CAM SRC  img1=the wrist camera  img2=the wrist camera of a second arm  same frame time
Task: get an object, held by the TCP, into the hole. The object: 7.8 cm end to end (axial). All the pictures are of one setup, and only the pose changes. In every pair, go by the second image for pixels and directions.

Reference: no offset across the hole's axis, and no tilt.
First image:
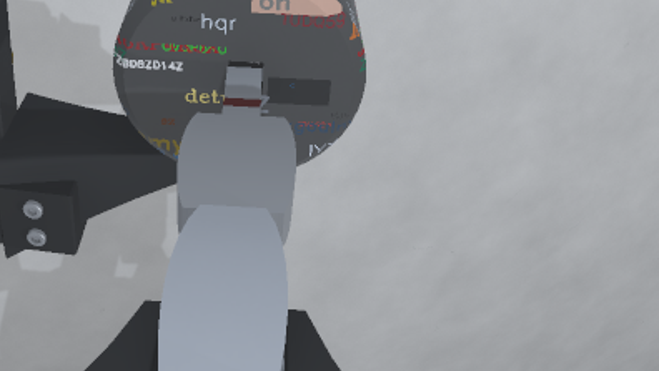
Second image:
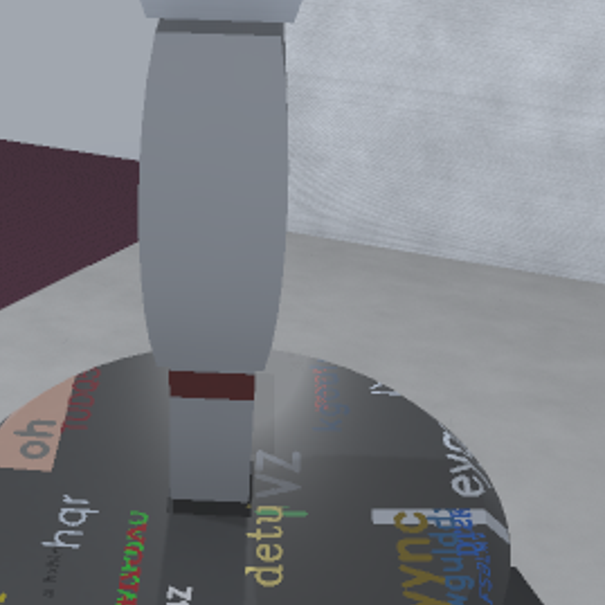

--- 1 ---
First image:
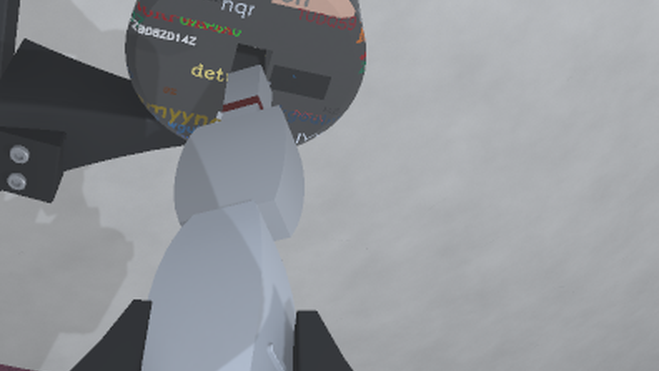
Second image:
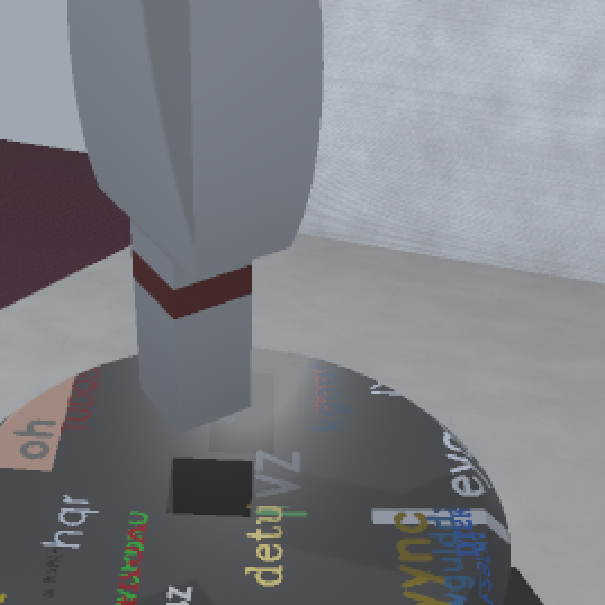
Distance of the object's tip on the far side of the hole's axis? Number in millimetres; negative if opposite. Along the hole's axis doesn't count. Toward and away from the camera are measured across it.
-0.1

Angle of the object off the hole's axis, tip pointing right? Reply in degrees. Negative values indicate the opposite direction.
1.8

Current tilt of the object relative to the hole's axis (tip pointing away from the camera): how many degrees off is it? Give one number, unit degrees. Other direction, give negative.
1.0
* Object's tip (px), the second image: [195, 399]

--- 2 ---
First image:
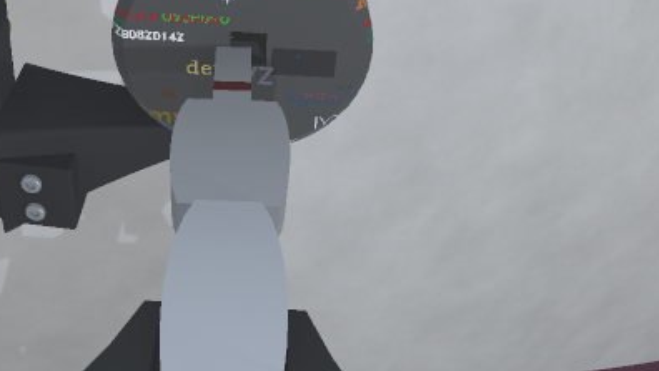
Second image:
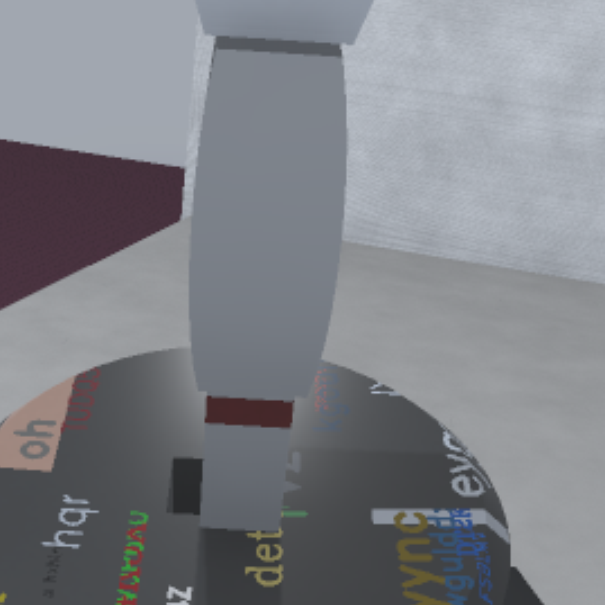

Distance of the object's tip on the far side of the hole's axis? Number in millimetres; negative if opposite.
-2.4

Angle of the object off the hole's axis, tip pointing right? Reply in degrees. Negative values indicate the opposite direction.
-1.6

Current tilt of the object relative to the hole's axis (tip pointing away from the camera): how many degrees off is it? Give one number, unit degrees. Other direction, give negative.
-2.0
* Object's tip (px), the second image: [240, 504]

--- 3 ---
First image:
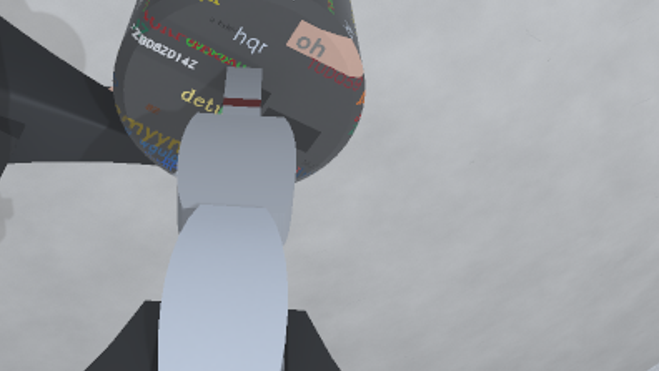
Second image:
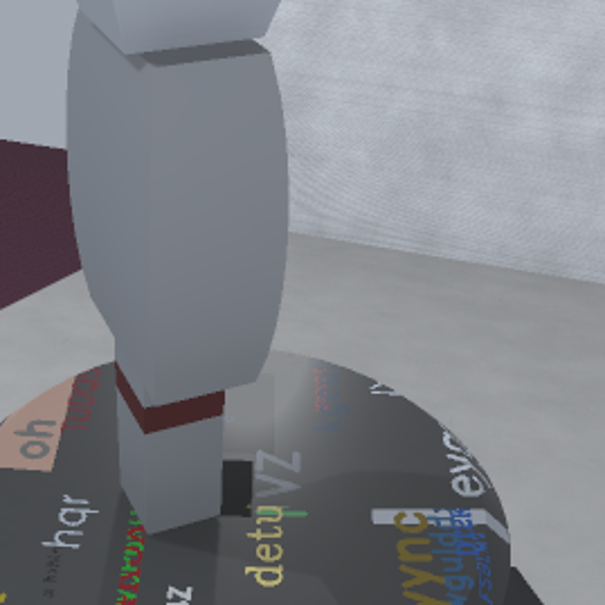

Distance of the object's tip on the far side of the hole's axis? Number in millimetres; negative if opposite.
-2.0

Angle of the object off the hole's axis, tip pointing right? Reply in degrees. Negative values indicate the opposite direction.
0.0

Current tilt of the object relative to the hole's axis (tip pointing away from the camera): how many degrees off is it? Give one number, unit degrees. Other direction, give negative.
0.0
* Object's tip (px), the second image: [169, 501]

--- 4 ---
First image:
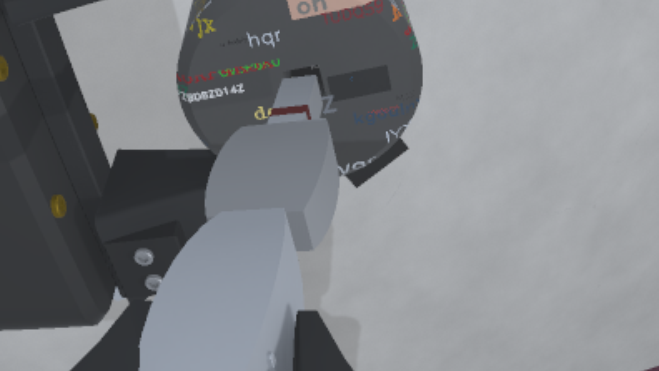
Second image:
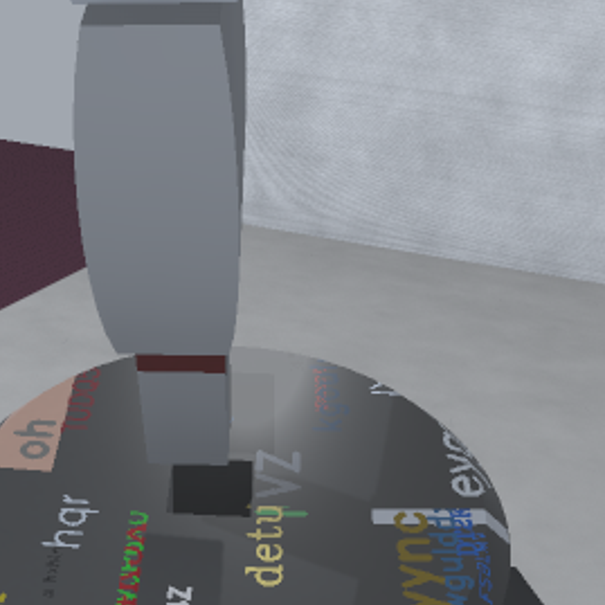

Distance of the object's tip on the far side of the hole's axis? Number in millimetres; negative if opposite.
0.1

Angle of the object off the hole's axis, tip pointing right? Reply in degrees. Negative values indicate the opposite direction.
2.7

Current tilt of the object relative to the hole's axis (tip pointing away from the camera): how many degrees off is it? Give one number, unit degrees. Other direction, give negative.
9.2
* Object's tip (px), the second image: [190, 435]
